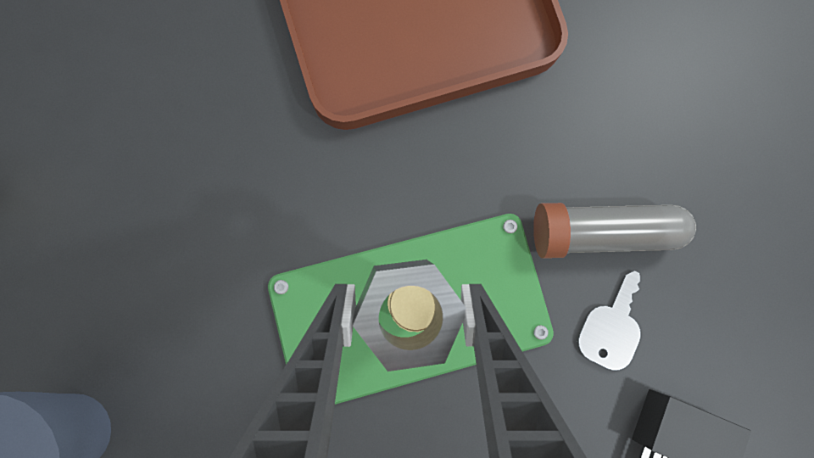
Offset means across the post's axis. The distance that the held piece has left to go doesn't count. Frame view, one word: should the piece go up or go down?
up

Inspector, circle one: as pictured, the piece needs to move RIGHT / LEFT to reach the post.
Right

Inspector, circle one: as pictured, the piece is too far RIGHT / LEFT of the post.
Left

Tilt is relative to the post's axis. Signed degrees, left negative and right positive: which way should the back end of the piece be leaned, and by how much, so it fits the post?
-4°

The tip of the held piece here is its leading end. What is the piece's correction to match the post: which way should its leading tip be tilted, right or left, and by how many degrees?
Right, 4 degrees

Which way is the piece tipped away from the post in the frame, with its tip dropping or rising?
rising

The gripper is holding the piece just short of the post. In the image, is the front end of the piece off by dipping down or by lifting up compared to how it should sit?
up
